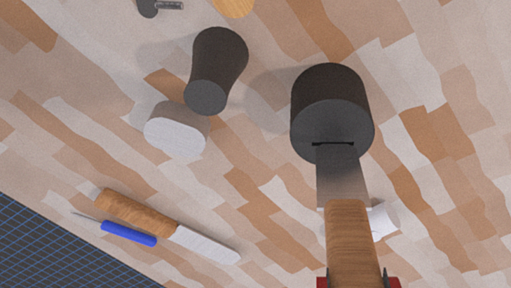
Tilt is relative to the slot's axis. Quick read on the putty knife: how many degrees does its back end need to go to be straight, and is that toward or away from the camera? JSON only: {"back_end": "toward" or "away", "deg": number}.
{"back_end": "away", "deg": 15}
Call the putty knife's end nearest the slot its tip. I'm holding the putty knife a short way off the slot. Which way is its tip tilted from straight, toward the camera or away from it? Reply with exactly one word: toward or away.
away
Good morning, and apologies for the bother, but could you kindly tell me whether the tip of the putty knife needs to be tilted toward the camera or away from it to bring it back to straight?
Toward
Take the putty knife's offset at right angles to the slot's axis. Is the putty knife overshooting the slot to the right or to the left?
right
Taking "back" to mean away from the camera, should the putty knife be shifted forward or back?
back
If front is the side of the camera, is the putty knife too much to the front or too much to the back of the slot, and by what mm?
Too much to the front, 1.7 mm.
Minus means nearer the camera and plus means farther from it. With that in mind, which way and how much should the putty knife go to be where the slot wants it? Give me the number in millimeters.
+1.7 mm
